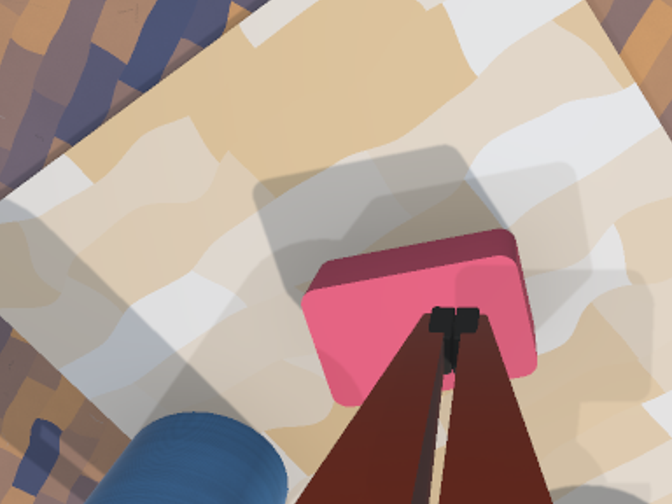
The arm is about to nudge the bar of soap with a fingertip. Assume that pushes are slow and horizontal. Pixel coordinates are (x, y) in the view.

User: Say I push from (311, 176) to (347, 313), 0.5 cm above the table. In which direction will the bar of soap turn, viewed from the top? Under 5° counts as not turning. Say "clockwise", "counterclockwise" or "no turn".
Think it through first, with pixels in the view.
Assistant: In the view, it goes mostly down.
The center of mass is at (425, 317). Projected to the push's height, it's at (427, 307).
The push's line passes left of the center of mass.
Pushing down, left of the center of mass, turns it counterclockwise.
Answer: counterclockwise
